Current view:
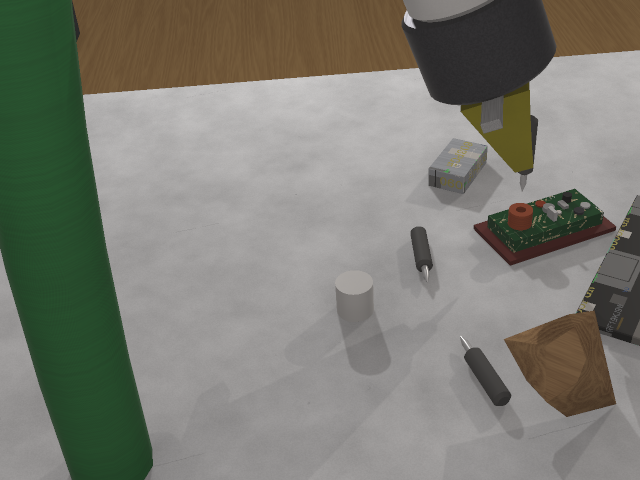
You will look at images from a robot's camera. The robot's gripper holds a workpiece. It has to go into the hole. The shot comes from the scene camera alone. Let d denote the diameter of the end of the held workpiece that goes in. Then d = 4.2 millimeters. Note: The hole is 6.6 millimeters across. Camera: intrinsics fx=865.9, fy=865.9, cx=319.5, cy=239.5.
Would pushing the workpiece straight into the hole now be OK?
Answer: Yes. It's lined up and straight, so guide it straight in.
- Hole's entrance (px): [521, 209]
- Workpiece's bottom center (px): [522, 191]
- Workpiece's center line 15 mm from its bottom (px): [524, 171]
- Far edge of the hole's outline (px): [521, 206]
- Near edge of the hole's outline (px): [520, 212]
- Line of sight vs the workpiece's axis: 56.0°
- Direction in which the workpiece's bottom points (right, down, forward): [0.06, 0.79, 0.61]
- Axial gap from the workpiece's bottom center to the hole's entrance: 13.8 mm
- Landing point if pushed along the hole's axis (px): [520, 208]
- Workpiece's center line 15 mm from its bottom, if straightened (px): [524, 171]
